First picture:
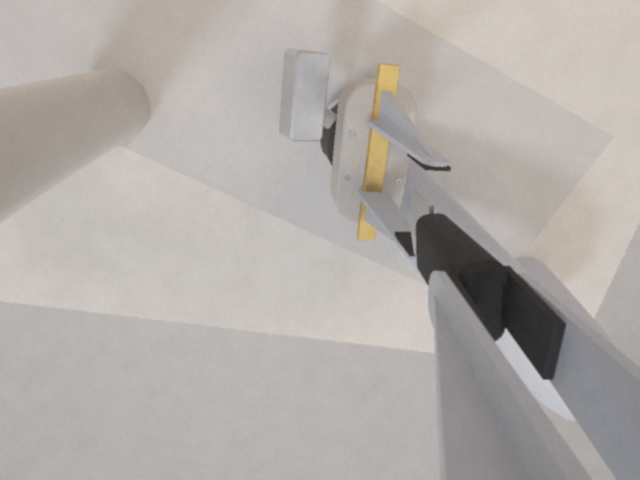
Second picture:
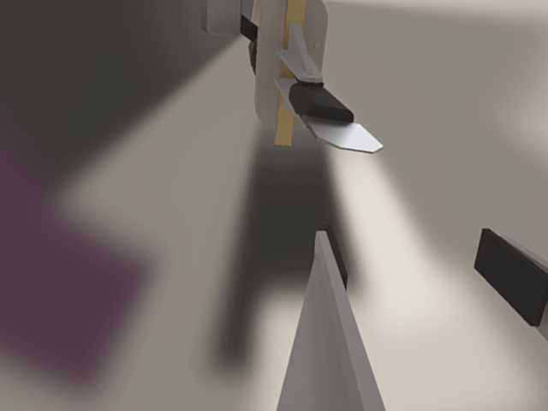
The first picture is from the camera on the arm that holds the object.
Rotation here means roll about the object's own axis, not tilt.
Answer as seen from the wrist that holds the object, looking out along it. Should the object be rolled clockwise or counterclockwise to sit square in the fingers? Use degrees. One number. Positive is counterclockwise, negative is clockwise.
-6.1
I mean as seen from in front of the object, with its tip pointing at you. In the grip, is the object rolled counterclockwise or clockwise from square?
Clockwise
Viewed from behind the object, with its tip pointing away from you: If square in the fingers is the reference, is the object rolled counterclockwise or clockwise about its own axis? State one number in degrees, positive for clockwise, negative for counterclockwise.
-6.1
